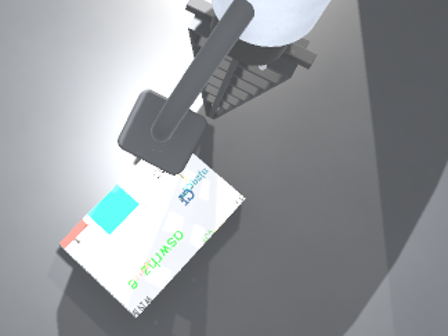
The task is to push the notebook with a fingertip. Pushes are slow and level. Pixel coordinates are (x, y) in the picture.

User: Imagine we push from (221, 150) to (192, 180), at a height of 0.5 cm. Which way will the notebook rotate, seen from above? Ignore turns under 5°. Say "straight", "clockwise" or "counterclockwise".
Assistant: straight
